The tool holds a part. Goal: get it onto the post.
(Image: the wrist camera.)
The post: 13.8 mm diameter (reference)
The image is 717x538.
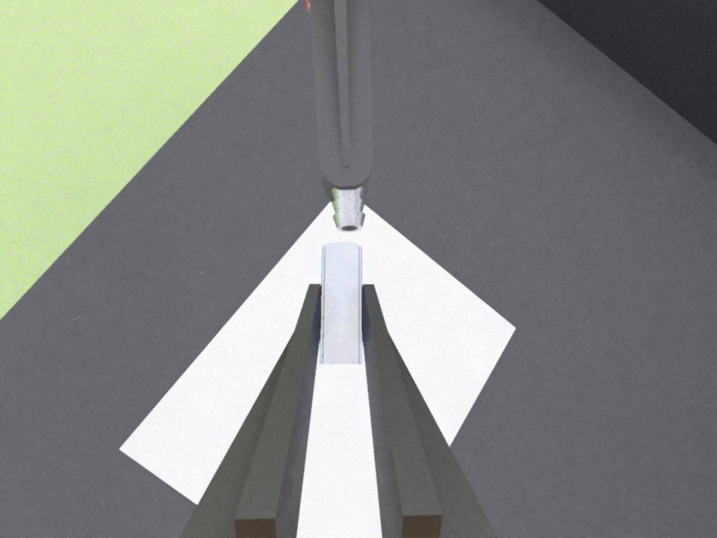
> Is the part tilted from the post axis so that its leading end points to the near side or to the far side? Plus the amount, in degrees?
0.0°
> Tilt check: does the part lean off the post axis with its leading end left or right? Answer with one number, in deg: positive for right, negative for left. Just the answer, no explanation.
2.8
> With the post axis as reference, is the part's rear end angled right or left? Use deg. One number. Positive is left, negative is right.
2.8
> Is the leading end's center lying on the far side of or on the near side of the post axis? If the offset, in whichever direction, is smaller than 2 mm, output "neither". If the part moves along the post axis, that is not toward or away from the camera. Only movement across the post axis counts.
neither
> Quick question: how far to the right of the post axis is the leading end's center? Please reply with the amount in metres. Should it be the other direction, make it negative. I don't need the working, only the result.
-0.0034
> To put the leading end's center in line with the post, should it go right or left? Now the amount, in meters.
0.0034 m right
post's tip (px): (349, 228)
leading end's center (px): (342, 247)
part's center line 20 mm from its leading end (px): (341, 296)
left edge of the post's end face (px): (336, 228)
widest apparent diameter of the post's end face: 26 px
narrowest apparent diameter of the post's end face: 9 px
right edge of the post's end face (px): (362, 227)
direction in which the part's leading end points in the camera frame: [0.00, -0.97, 0.22]
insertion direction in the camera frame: [-0.05, -0.97, 0.22]
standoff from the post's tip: 0.0082 m
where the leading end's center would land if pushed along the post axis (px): (341, 228)
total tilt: 2.8°
